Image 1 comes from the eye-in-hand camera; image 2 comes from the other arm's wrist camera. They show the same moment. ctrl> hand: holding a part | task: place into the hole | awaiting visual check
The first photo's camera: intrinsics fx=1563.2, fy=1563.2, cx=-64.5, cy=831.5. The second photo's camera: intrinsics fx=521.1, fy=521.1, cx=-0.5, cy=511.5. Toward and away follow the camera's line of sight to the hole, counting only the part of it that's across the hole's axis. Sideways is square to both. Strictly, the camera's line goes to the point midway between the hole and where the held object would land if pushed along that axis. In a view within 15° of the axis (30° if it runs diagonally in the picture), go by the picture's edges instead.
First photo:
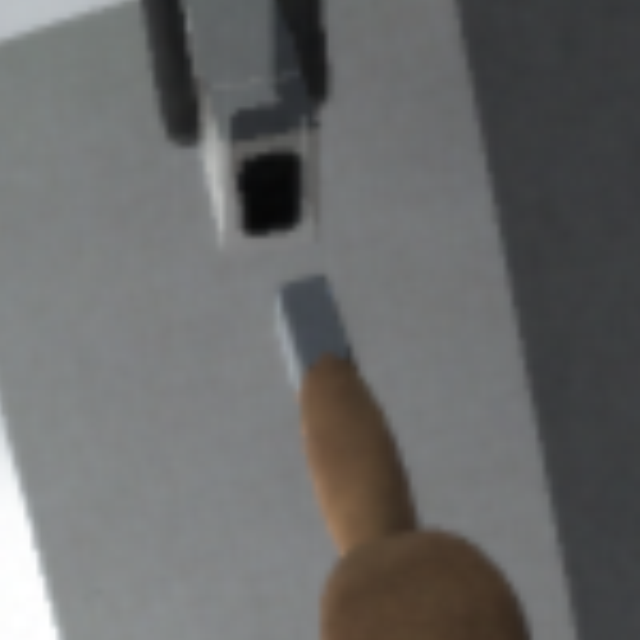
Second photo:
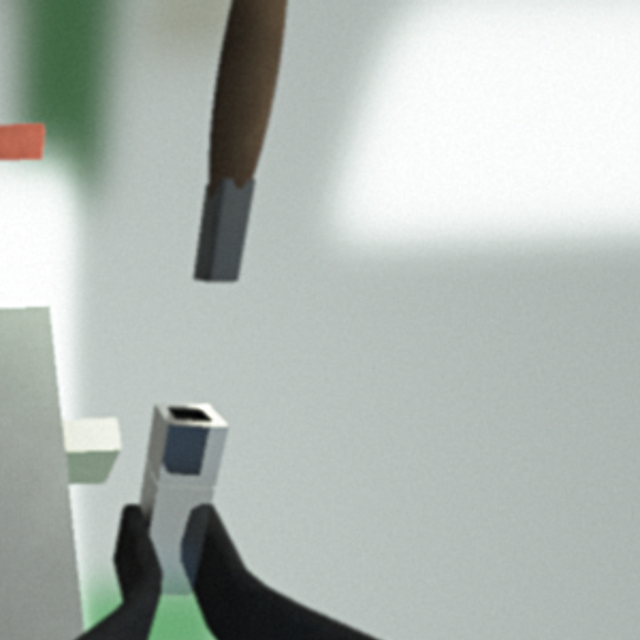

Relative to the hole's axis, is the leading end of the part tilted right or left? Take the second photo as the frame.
right

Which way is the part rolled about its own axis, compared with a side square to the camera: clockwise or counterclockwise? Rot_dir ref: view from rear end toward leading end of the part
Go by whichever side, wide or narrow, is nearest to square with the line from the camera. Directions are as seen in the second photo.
counterclockwise

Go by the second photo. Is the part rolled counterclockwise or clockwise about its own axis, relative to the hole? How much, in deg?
6 degrees counterclockwise
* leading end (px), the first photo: [303, 312]
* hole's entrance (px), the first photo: [271, 194]
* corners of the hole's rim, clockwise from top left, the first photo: [240, 160], [300, 149], [300, 227], [243, 236]
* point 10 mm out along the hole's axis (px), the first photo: [286, 252]
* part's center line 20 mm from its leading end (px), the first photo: [351, 455]
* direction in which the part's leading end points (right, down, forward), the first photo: [-0.04, -0.77, 0.63]
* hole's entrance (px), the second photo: [189, 414]
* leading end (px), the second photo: [214, 280]
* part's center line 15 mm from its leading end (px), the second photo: [234, 156]
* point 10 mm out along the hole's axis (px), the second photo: [201, 350]
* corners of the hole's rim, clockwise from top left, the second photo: [167, 406], [200, 407], [213, 422], [177, 420]
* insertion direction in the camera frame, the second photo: [-0.02, 0.89, 0.46]
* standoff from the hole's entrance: 20 mm
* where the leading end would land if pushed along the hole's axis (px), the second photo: [189, 414]
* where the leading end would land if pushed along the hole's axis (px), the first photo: [270, 193]
